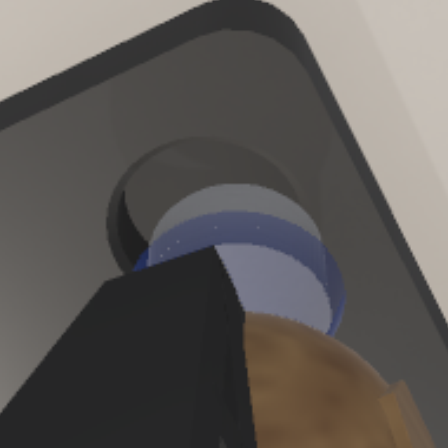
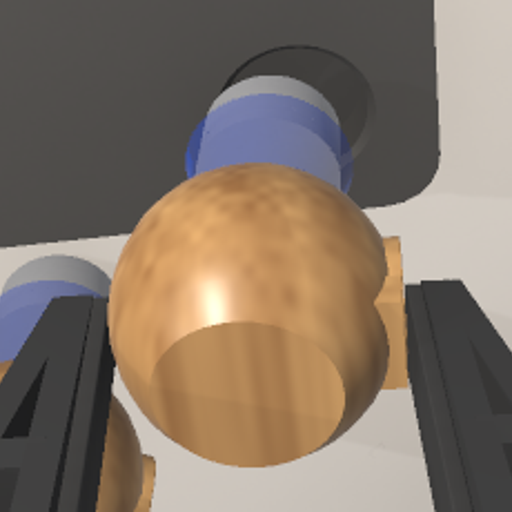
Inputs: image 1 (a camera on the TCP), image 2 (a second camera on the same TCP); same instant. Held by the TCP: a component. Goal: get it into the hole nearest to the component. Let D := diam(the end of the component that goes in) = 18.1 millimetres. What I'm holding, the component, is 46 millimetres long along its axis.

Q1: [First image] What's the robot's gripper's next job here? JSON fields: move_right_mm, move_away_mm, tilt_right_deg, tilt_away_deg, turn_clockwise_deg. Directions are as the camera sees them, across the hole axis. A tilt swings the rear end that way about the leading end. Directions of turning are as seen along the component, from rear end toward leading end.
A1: {"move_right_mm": -3.0, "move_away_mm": -2.1, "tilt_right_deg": -2, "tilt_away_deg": -5, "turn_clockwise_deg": 0}
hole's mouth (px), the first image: (209, 229)
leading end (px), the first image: (236, 253)
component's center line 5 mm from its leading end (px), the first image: (236, 282)
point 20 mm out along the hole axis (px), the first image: (198, 342)
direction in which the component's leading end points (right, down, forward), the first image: [-0.01, -0.57, 0.82]
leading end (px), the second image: (272, 131)
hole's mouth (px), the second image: (296, 115)
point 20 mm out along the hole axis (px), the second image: (305, 207)
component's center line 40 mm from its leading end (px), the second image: (251, 351)
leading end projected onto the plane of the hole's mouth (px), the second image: (272, 127)
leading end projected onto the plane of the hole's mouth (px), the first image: (236, 249)
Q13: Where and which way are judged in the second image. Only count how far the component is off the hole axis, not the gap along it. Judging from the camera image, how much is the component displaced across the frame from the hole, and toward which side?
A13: 3 mm toward the left
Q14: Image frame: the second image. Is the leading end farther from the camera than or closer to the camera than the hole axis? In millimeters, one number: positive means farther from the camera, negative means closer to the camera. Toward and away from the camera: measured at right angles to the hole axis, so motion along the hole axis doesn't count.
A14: 2
